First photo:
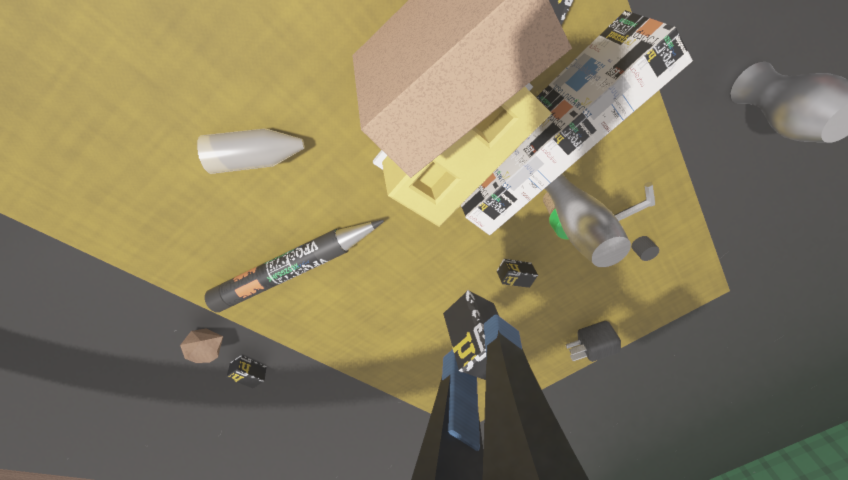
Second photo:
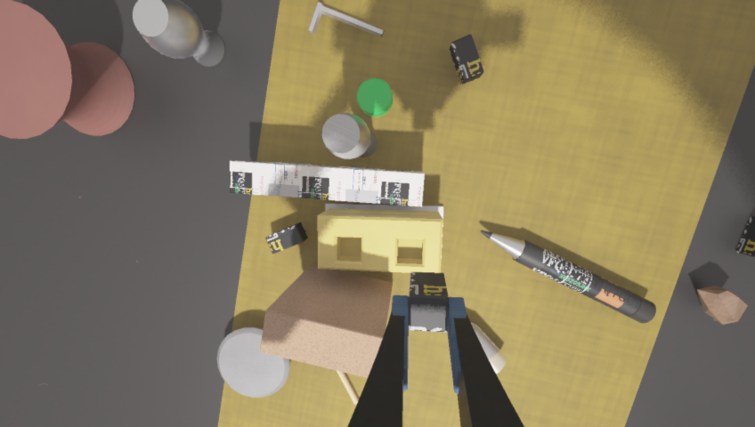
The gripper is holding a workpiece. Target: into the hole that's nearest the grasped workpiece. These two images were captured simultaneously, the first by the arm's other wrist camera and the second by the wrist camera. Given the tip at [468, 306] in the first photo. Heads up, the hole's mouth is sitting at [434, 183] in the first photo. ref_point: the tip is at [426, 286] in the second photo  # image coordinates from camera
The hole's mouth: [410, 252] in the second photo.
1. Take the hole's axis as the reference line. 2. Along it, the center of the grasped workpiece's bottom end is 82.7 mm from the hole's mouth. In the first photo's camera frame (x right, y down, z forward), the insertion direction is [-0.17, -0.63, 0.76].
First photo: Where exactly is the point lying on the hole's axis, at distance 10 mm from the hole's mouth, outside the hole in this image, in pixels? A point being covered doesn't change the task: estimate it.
[438, 192]

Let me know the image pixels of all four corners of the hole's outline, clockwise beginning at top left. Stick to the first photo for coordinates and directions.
[433, 163], [456, 179], [435, 201], [412, 186]

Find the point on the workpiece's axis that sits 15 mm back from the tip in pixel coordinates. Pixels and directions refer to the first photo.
[478, 335]

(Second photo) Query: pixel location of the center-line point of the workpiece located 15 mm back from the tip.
[427, 299]

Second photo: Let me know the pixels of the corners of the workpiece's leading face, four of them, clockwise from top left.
[412, 272], [441, 273], [440, 300], [412, 299]

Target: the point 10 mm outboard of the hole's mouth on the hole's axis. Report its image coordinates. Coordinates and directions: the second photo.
[409, 255]

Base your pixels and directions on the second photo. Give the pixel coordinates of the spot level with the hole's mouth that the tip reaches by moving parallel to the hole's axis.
[421, 246]

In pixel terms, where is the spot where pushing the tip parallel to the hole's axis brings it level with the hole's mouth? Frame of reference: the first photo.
[431, 197]

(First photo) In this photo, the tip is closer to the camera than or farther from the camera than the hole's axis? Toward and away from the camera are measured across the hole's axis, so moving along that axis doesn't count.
Farther

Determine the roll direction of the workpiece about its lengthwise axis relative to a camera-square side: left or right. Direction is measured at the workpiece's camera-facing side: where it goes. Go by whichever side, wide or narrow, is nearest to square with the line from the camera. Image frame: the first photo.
Left

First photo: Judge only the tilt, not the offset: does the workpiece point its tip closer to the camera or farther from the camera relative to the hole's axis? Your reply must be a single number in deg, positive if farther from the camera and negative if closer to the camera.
2

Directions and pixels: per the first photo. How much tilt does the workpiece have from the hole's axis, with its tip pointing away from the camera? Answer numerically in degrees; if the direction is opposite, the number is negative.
2

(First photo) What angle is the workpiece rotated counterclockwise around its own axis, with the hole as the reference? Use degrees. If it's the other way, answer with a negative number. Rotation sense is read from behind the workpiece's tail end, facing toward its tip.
1

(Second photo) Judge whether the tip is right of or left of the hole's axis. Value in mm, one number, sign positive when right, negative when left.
8.2

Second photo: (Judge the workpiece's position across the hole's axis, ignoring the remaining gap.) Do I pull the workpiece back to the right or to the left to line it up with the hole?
left
